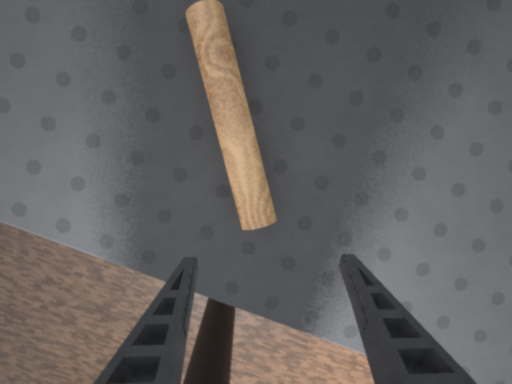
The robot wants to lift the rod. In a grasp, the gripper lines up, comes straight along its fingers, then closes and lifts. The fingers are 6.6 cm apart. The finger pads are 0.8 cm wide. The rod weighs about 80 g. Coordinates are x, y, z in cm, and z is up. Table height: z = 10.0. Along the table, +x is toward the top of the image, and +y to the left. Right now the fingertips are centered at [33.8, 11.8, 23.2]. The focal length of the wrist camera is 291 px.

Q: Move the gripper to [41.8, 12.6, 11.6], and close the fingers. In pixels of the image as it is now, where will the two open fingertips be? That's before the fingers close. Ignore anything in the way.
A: [210, 124] and [289, 123]

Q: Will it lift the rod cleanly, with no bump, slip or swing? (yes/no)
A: yes

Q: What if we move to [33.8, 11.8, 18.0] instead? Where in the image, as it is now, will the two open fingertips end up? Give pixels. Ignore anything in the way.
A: [211, 236] and [314, 234]

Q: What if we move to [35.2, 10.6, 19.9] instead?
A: [227, 220] and [342, 218]
